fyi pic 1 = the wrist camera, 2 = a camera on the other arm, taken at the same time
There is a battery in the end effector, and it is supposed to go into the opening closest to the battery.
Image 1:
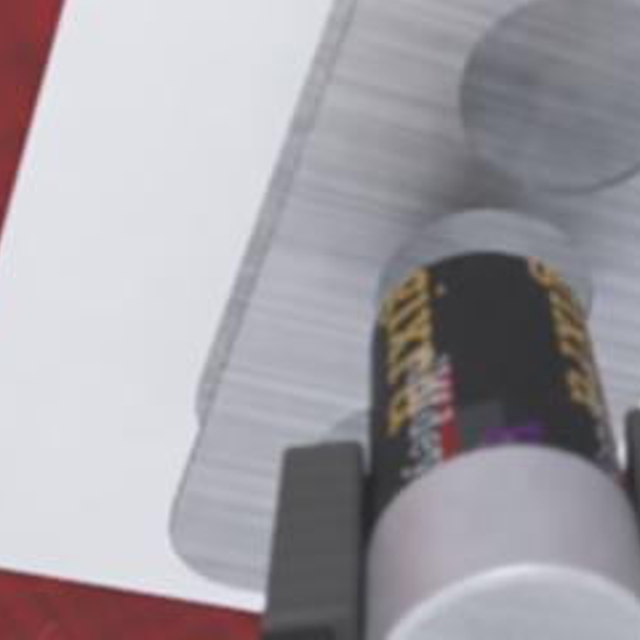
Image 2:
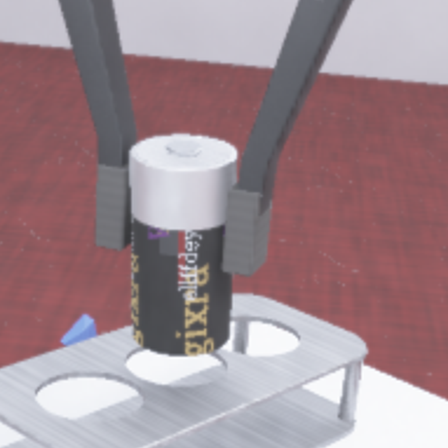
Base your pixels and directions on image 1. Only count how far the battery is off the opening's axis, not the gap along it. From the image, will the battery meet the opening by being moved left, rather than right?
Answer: No
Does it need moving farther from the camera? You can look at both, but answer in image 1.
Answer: Yes.
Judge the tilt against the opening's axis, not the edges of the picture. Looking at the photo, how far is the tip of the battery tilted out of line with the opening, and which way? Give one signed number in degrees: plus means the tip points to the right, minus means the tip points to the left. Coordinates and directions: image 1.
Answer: -1.7°
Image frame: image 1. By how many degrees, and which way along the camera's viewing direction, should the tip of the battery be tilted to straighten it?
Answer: 4.0° toward the camera
